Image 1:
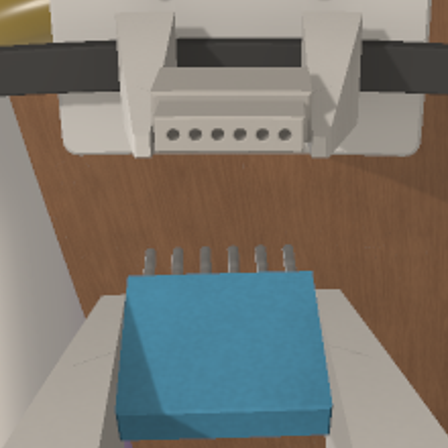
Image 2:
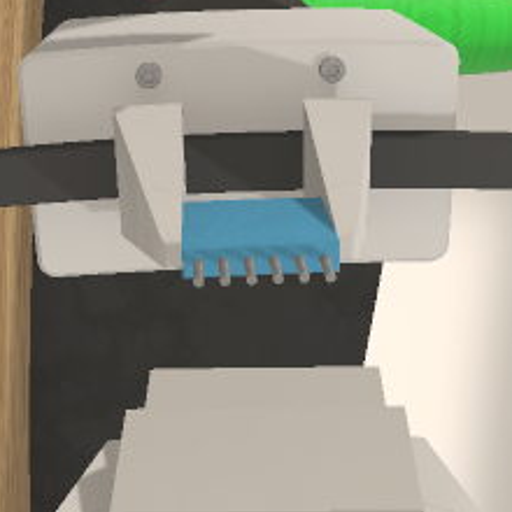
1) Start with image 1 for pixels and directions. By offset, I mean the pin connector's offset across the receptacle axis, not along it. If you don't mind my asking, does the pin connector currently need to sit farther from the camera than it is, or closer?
closer

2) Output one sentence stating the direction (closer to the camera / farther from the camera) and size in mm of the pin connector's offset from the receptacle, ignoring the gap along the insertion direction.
The pin connector is 4.3 mm farther from the camera.

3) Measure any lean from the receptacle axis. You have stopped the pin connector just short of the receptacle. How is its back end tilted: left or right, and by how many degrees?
Right, 5°

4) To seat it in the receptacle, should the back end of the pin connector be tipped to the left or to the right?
left

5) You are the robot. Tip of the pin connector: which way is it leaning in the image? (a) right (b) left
b

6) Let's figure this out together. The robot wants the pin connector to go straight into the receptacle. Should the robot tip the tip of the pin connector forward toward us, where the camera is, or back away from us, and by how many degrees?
Back away from us, 8 degrees.

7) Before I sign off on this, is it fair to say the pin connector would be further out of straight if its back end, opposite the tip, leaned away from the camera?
Yes

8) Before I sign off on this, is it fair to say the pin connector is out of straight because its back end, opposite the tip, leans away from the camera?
Yes
